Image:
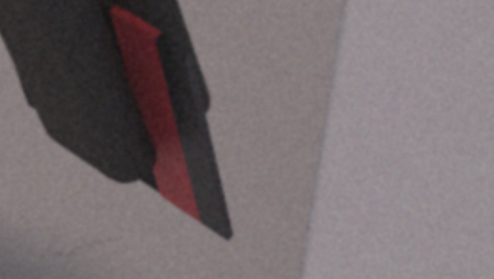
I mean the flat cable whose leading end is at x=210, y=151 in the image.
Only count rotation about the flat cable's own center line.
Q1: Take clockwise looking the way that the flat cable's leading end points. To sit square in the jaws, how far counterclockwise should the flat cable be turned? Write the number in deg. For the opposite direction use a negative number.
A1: -6

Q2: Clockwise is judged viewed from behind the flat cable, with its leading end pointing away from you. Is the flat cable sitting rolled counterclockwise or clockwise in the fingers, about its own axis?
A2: Counterclockwise

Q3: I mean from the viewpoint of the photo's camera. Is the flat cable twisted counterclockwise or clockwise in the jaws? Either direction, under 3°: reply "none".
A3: Clockwise

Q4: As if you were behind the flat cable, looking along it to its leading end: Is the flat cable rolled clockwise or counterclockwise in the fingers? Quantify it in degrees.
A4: Counterclockwise, 6°
